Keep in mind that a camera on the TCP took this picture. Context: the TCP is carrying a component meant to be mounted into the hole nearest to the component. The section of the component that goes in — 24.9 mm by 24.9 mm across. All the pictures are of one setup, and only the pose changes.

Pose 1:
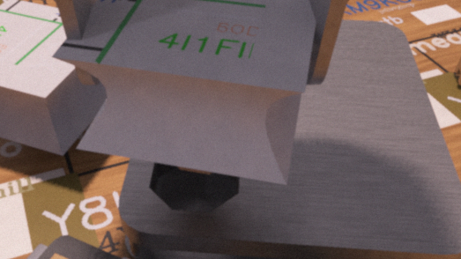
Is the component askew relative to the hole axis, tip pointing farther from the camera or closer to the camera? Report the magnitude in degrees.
0°
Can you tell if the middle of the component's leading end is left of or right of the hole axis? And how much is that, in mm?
Right, 2.2 mm
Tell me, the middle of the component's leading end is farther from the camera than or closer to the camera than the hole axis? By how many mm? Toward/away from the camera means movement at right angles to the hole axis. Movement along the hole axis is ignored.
Closer, 1.0 mm
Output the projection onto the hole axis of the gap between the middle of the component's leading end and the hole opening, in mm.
13.2 mm

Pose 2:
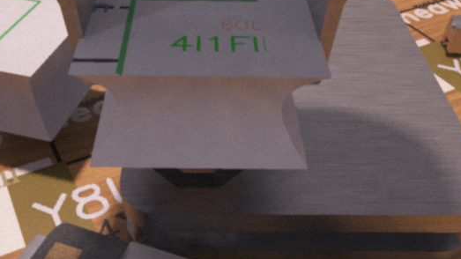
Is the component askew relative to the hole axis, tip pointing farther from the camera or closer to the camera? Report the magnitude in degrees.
0°
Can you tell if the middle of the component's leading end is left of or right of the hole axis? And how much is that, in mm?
0.0 mm
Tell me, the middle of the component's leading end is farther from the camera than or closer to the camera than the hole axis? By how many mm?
Farther, 0.1 mm
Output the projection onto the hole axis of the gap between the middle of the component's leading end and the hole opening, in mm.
2.0 mm

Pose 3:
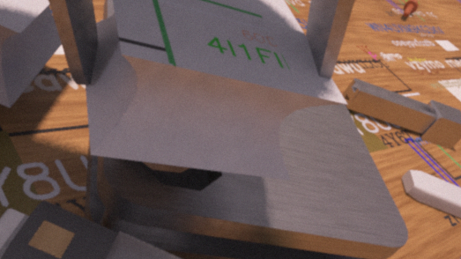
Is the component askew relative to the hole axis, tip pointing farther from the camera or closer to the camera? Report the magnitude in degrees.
0°
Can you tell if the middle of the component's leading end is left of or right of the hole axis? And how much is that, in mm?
Left, 5.2 mm
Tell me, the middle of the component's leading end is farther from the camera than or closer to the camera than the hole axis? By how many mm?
Closer, 3.5 mm
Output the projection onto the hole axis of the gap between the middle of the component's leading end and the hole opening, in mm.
2.9 mm

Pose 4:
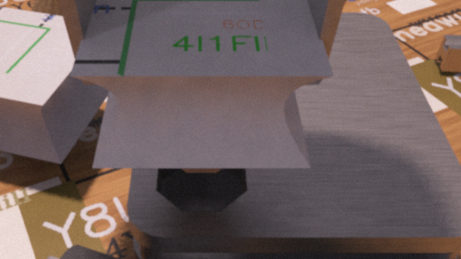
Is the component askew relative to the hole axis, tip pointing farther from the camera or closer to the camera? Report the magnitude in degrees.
0°
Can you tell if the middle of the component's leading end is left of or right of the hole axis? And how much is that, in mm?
0.0 mm
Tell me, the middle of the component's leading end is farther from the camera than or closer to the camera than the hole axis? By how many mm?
0.0 mm
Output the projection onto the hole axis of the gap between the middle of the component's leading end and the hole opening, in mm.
12.1 mm

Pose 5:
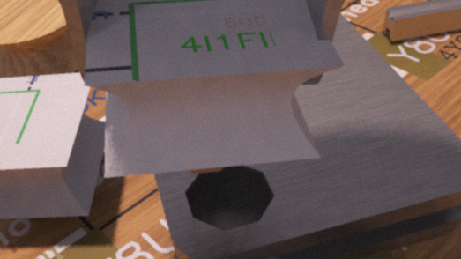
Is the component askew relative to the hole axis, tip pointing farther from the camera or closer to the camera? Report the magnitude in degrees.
0°
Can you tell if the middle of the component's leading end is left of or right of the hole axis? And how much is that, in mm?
Left, 6.8 mm
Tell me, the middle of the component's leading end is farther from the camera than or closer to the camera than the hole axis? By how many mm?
Closer, 1.8 mm
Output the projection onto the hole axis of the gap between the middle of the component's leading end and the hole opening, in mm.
23.5 mm

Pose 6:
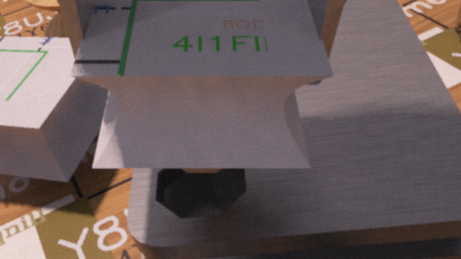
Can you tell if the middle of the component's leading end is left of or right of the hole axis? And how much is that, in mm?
Right, 2.5 mm
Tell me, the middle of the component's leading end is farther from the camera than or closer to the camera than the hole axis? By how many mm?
Farther, 1.9 mm
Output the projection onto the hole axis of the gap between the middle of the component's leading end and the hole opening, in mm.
11.6 mm

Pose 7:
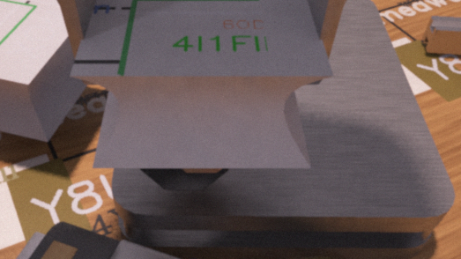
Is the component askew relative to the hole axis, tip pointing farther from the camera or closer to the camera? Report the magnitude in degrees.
Closer, 3°
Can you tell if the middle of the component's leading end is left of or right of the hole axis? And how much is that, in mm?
Right, 5.0 mm
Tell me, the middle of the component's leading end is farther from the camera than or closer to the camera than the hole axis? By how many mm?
Closer, 6.8 mm
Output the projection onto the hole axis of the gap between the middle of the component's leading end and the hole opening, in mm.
11.0 mm

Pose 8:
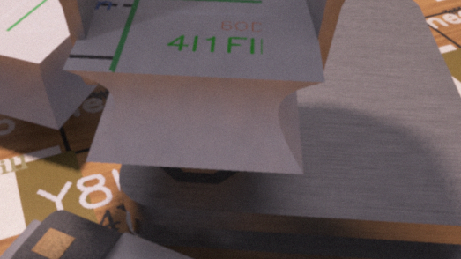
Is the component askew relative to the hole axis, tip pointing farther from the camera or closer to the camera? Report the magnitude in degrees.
0°
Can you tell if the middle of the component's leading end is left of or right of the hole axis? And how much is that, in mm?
Right, 0.1 mm
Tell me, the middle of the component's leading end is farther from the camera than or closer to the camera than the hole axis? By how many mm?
Farther, 0.1 mm
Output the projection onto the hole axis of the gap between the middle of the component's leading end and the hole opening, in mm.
0.2 mm
